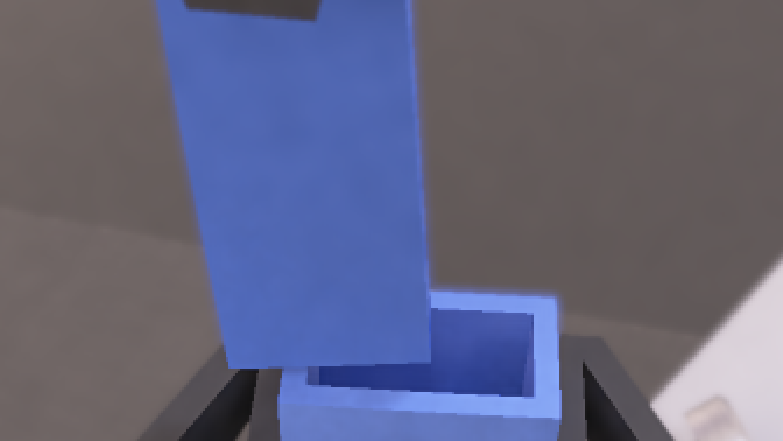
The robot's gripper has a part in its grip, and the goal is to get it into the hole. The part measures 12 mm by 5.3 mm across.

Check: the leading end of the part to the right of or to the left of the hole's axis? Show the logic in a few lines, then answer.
Tip at (332, 342), hole at (422, 348)
Gap along the axis ≈ 0.8 mm
Pushed straight in, it lands at (332, 350)
Its miss has a component of 89.8 px to the left
Scale that way ≈ 16.35 px/mm
Offset = 89.8 / 16.35 = 5.5 mm
Answer: Left
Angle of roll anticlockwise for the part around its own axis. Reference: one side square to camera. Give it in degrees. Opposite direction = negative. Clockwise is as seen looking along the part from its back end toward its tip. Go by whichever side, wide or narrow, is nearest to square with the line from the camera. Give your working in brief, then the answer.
Across its tip, its midline runs from (245, 345) to (421, 339)
Square to the camera, that would run from (245, 354) to (420, 330)
So it's rolled about 8° clockwise
Answer: -8
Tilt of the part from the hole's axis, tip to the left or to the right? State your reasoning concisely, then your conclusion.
Tip at (332, 342)
20 mm back along its center line: (295, 61)
If it were straight, that would be at (329, 74)
The difference has a component of 35.0 px to the left
At about 19.61 px/mm, that's 35.0 / 19.61 = 1.8 mm
Its back end leans asin(1.8 / 20) = 5° that way, so its tip points to the right
Answer: Right
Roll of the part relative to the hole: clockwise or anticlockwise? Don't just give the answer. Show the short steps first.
Across its tip, its midline runs from (245, 345) to (421, 339)
Matched to the hole, that would run from (245, 342) to (421, 341)
So it's rolled about 2° anticlockwise
Answer: Anticlockwise
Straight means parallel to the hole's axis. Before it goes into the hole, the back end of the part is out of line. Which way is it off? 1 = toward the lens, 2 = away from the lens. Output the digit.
2
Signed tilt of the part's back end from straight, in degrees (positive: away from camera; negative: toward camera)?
+4°
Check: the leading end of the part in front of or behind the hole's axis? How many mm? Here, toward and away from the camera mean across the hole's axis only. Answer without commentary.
0.3 mm in front
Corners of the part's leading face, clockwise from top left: (248, 322), (421, 316), (421, 362), (242, 368)
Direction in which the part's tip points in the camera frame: [0.04, 0.77, 0.63]
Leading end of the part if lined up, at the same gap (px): (423, 340)
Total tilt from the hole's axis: 6 degrees
